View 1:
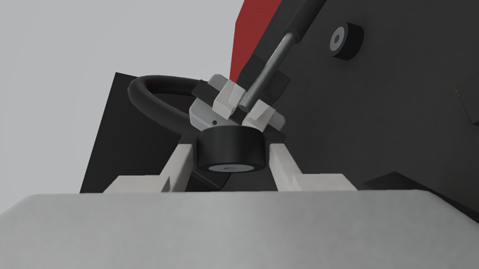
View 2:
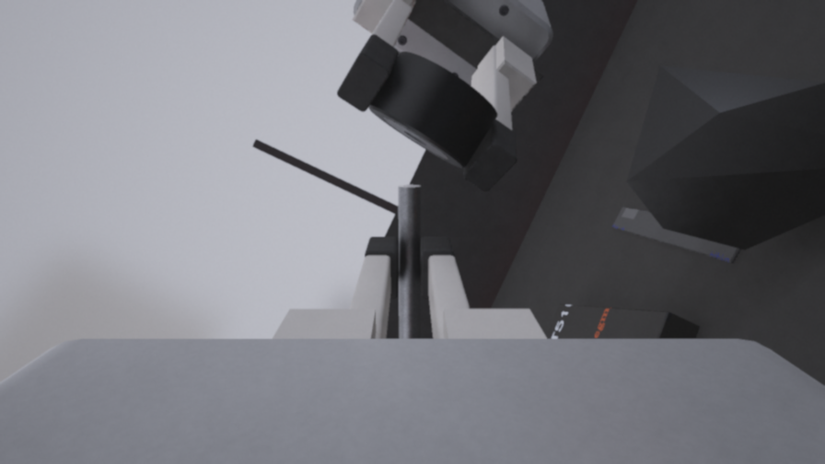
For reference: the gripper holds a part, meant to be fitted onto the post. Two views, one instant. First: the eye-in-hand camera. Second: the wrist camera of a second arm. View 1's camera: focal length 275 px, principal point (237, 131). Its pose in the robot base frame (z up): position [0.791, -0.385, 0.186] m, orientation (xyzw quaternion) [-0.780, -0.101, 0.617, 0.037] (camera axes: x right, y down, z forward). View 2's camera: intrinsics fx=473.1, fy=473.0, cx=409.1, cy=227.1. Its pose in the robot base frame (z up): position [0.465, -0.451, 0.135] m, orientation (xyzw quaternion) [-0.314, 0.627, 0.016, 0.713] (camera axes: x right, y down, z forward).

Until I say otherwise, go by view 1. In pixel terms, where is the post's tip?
(244, 108)

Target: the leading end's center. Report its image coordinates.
(231, 134)

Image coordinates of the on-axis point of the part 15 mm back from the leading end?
(231, 158)

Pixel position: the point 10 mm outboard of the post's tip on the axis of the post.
(235, 121)

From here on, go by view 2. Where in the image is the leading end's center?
(416, 138)

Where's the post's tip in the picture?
(409, 185)

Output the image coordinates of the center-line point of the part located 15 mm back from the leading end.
(438, 101)

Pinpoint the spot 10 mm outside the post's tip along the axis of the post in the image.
(409, 158)

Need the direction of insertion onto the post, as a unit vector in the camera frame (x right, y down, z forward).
[0.00, 0.98, 0.20]

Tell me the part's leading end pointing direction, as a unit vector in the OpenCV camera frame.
[-0.53, 0.84, 0.09]

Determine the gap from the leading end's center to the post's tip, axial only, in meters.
0.017 m

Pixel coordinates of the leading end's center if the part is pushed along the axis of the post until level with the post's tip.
(415, 187)

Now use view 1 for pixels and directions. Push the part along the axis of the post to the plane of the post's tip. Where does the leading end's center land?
(245, 112)

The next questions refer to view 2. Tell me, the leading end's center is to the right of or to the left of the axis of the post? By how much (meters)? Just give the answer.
Right, 0.002 m

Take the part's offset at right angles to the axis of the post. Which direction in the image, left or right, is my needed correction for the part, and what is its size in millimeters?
Left, 2 mm

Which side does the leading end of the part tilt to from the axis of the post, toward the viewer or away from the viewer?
Toward

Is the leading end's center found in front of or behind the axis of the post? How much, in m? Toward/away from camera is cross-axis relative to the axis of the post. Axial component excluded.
In front, 0.005 m

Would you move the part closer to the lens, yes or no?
No

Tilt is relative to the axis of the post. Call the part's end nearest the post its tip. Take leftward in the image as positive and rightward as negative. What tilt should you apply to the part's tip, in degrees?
-32°

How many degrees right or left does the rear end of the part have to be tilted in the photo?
32° left.
